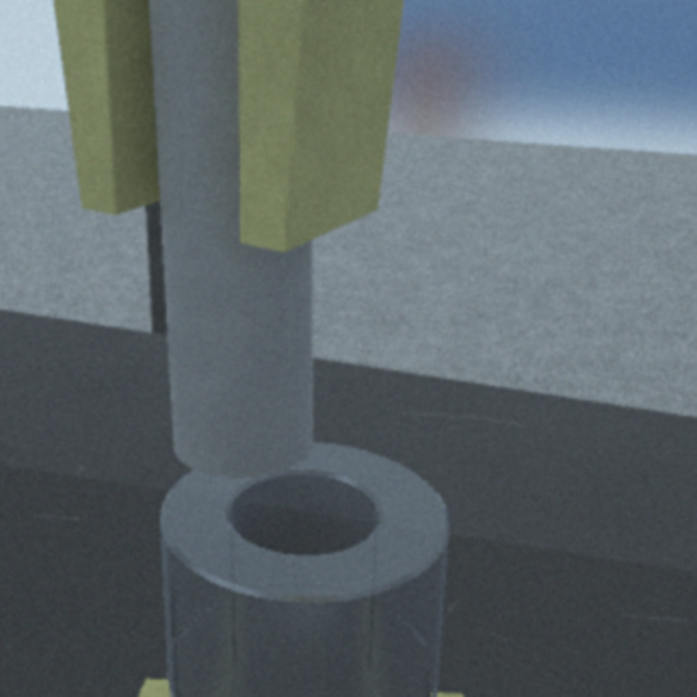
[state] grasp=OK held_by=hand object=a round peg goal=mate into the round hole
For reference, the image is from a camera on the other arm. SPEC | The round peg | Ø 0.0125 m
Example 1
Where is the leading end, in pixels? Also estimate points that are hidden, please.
(243, 442)
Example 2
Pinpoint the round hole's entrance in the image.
(303, 509)
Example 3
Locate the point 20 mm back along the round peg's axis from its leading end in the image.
(237, 230)
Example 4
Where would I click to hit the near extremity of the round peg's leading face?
(241, 477)
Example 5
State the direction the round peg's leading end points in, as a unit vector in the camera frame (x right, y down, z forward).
[0.03, 0.93, 0.37]
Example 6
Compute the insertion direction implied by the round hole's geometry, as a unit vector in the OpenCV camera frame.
[0.02, 0.93, 0.38]
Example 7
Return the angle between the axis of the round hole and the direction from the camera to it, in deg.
58°
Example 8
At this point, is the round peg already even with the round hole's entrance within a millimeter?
No
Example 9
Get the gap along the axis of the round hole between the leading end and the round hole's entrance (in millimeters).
11.7 mm
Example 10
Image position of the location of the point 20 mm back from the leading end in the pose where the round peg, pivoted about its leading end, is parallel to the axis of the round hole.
(240, 230)
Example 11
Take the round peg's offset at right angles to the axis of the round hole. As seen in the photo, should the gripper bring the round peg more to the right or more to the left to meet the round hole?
It should bring it more to the right.
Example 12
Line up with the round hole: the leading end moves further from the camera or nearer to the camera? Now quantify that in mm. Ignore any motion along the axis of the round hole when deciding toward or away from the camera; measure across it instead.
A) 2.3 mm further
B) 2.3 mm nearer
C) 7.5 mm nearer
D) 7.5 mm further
D
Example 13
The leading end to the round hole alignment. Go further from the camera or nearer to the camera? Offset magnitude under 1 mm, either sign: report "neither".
Further
